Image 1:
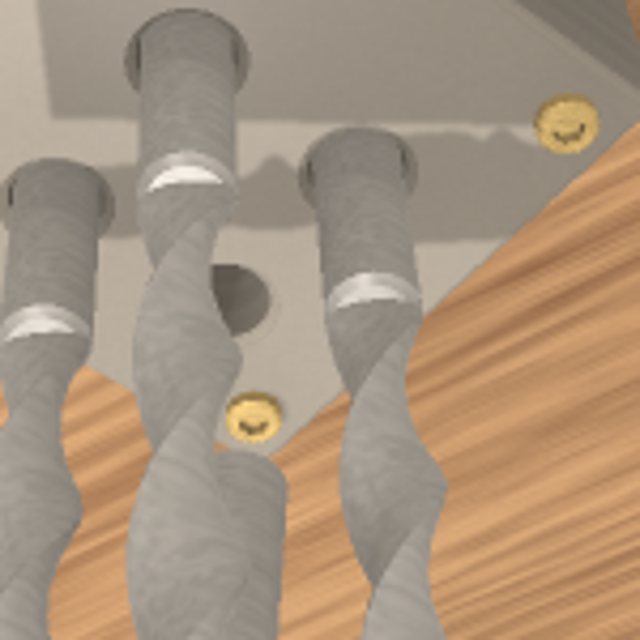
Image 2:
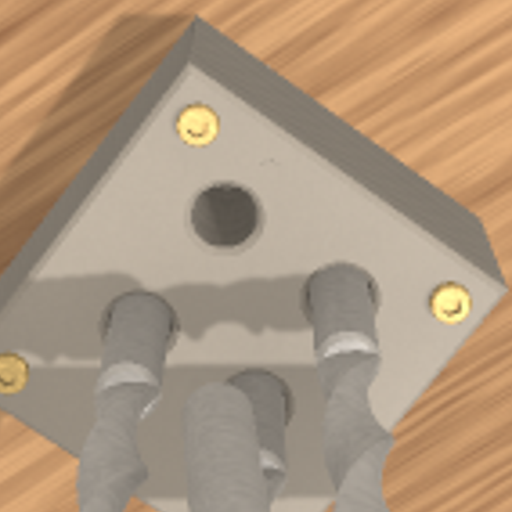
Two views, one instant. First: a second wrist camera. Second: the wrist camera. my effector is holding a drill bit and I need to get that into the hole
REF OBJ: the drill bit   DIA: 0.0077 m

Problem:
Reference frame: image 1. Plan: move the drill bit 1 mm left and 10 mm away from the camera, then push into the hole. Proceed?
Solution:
No. Tilt the drill bit's rear end 5 degrees right, pivoting on its leading end. Then make that move, and guide it straight in.
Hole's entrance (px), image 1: x=223, y=307
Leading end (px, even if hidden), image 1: x=236, y=480
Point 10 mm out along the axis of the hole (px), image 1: x=225, y=380
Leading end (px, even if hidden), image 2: x=216, y=412
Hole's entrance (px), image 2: x=224, y=218
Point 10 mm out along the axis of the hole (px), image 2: x=222, y=247
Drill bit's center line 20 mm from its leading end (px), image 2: x=229, y=509
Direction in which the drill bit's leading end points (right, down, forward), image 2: [-0.11, -0.23, 0.97]
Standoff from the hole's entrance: 33 mm
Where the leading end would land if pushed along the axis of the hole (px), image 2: x=223, y=292
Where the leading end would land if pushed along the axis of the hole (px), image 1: x=229, y=217
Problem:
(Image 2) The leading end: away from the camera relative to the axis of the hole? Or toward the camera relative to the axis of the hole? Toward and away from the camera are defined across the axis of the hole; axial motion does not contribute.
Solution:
Away
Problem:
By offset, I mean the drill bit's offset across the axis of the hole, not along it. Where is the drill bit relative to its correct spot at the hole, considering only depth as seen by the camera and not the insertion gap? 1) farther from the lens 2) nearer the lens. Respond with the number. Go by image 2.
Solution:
1
